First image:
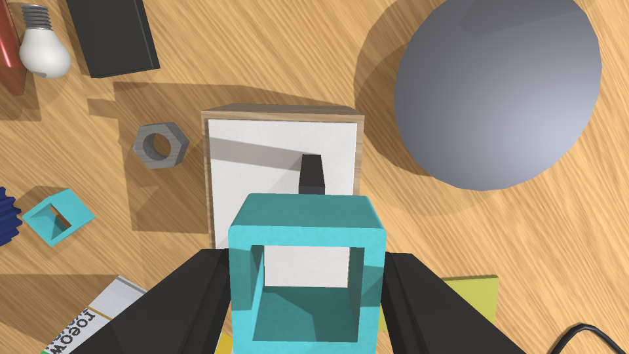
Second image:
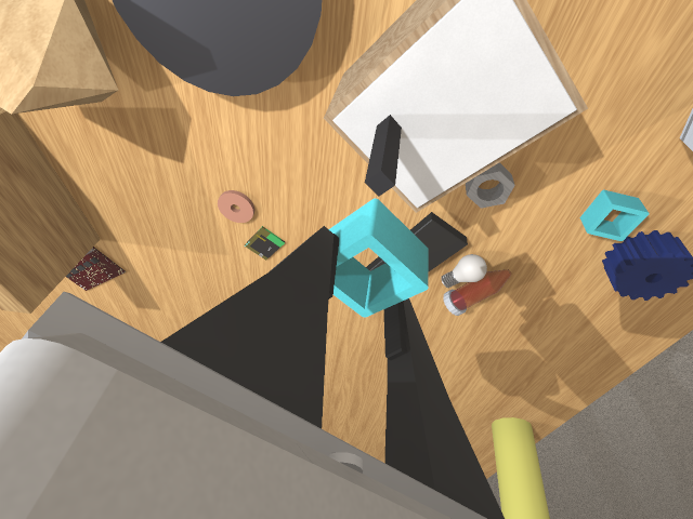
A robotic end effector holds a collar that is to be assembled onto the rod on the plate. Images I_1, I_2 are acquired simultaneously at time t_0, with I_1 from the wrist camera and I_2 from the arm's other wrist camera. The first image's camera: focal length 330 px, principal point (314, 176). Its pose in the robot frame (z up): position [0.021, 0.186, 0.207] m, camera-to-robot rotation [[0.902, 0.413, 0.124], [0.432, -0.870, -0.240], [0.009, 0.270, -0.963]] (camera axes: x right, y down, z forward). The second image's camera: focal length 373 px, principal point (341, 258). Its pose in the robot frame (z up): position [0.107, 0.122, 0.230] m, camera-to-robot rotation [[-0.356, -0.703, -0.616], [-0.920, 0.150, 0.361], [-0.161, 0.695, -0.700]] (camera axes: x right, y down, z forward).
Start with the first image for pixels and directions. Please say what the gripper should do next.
It's lined up and straight, so push it straight on.
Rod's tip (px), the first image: (311, 199)
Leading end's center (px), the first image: (307, 249)
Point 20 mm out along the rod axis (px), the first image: (311, 225)
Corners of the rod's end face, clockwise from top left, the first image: (298, 186), (325, 186), (324, 211), (298, 211)
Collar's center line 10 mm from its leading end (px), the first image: (306, 275)
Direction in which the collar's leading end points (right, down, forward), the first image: [-0.01, -0.27, 0.96]
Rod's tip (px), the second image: (379, 184)
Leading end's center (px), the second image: (372, 243)
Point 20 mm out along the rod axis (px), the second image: (374, 217)
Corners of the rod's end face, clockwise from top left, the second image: (364, 182), (380, 170), (395, 185), (378, 196)
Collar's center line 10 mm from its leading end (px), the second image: (369, 265)
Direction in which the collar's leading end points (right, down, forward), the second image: [0.16, -0.69, 0.70]
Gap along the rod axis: 32 mm
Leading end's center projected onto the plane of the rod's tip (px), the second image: (381, 185)
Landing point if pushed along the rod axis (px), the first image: (308, 199)
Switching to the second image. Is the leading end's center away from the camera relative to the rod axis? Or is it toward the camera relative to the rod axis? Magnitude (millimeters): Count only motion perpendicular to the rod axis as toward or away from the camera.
1 mm away
